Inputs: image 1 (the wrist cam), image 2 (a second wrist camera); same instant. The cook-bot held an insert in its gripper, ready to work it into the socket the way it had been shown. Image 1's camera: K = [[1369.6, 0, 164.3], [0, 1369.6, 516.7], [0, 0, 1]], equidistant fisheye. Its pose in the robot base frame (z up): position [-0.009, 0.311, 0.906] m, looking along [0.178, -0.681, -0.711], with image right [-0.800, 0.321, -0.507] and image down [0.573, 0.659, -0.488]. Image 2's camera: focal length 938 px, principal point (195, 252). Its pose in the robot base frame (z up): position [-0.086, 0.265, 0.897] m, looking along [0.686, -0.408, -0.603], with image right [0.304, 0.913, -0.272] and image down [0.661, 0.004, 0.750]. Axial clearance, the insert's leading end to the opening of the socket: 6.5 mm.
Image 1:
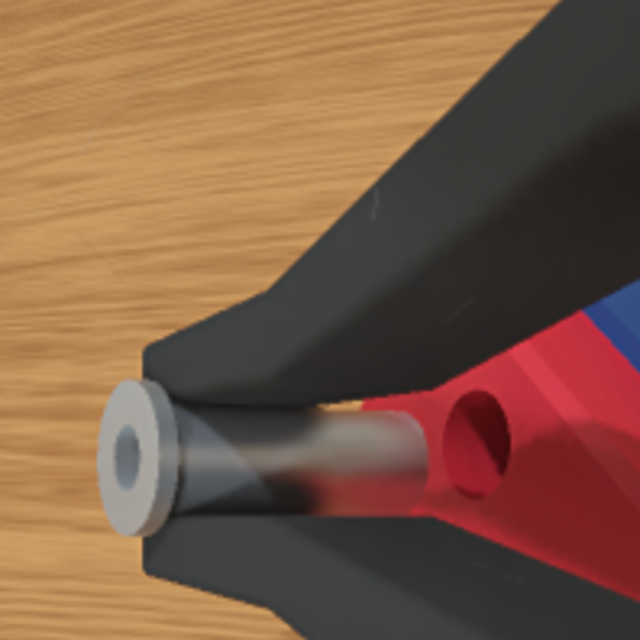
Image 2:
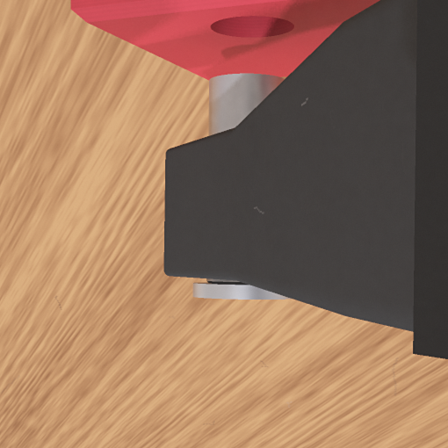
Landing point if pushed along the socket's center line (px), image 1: (446, 465)
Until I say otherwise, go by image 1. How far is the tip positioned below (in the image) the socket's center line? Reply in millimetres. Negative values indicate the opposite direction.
2
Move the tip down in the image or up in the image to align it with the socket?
Up
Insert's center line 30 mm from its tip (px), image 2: (244, 285)
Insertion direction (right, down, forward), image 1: [0.90, 0.00, 0.43]
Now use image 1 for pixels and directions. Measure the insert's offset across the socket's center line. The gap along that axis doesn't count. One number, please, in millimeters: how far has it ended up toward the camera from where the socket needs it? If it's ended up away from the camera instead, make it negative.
-5 mm
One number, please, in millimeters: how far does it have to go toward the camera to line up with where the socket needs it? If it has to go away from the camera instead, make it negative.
+5 mm
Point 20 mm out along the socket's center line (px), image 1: (317, 438)
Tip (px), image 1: (398, 463)
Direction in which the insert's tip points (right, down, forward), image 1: [0.91, 0.00, 0.42]
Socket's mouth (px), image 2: (252, 27)
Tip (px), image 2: (247, 81)
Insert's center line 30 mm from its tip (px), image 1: (143, 458)
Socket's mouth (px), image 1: (475, 444)
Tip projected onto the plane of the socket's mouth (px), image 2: (247, 36)
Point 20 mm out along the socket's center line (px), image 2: (250, 168)
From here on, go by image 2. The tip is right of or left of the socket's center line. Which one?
Left
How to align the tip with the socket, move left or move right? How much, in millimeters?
Right, 1 mm
